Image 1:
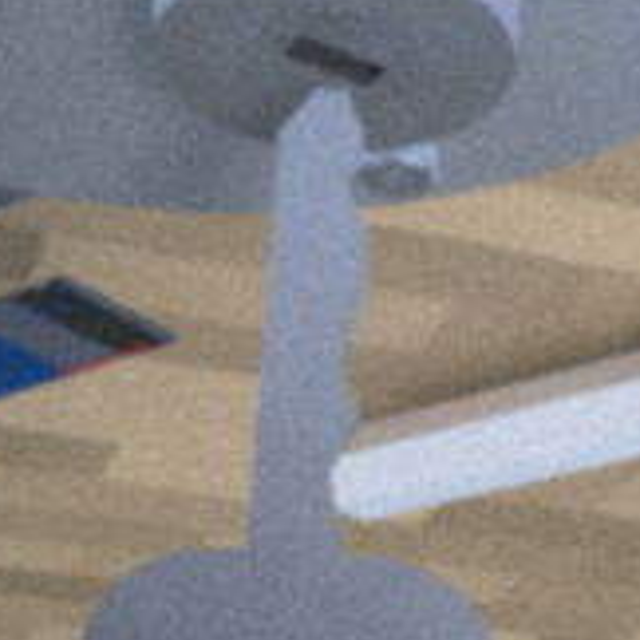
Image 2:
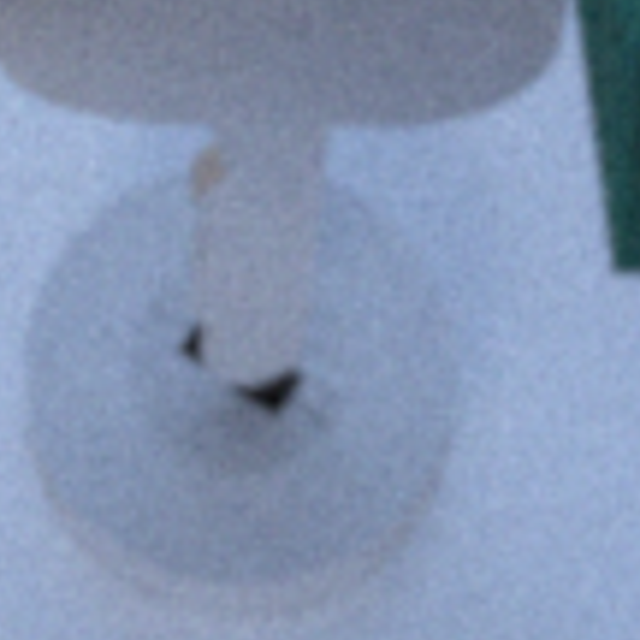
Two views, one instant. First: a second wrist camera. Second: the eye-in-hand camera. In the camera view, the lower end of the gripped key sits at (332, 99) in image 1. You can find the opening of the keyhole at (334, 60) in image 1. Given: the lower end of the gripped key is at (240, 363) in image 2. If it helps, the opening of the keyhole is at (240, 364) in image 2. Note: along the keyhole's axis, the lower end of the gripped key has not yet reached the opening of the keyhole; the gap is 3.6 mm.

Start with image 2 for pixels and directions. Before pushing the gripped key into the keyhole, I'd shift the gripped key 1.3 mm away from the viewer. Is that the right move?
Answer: Not yet. Swing the gripped key's rear end 2.2° toward the viewer, pivoting on its leading end. Turn it 34.6° clockwise, as seen from its rear end. Then make that move, and guide it straight in.
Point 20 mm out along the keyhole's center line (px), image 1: (321, 341)
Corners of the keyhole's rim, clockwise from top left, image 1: (279, 53), (302, 34), (388, 68), (365, 86)
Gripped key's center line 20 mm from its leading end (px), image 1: (310, 389)
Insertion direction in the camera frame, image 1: [0.04, -0.97, 0.24]
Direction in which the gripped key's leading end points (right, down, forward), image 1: [0.06, -0.98, 0.20]
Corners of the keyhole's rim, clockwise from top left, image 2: (205, 310), (305, 377), (276, 419), (176, 350)
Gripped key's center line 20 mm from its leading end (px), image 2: (255, 199)
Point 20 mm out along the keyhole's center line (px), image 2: (244, 217)
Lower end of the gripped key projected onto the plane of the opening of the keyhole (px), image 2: (239, 387)
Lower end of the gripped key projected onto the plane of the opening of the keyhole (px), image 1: (334, 49)

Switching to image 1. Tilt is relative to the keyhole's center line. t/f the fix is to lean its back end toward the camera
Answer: true

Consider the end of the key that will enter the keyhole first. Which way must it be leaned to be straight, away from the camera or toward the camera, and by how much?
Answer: Away from the camera, 2.2°

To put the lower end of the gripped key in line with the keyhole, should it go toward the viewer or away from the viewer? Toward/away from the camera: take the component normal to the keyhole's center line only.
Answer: Away

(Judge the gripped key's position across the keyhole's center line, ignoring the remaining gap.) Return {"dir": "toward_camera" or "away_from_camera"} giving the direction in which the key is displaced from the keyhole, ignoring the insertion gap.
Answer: {"dir": "toward_camera"}
